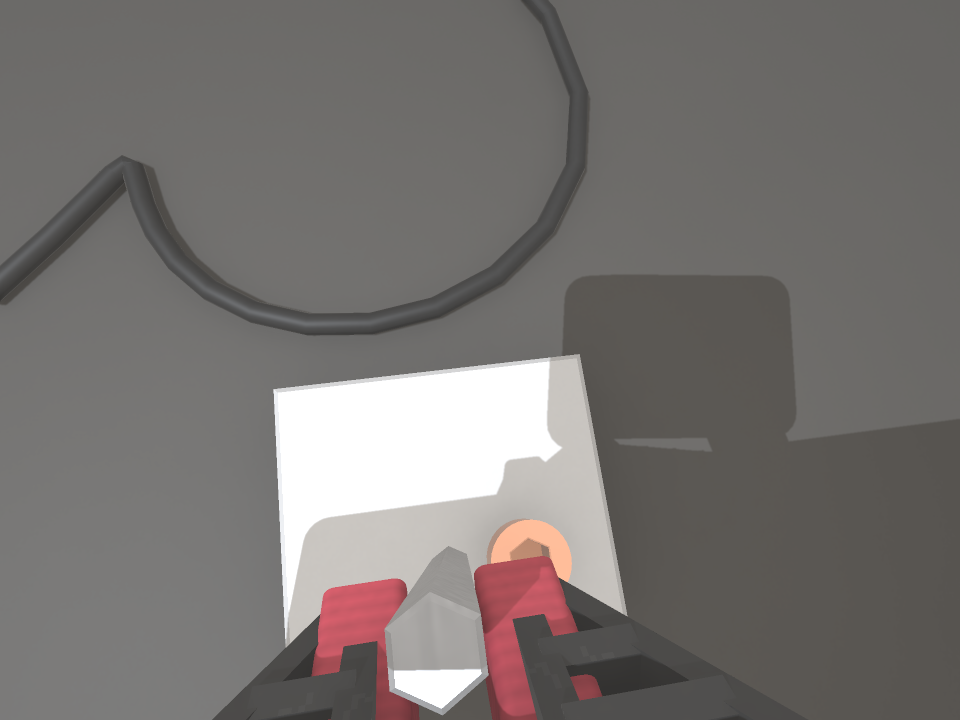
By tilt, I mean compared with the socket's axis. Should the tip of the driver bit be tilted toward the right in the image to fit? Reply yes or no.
no
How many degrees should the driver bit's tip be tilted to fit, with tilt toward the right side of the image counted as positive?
-2°
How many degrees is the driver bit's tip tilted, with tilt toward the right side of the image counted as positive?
2°
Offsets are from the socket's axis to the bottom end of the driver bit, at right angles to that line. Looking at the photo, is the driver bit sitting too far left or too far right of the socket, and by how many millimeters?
Too far left, 12 mm
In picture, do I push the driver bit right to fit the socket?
Yes
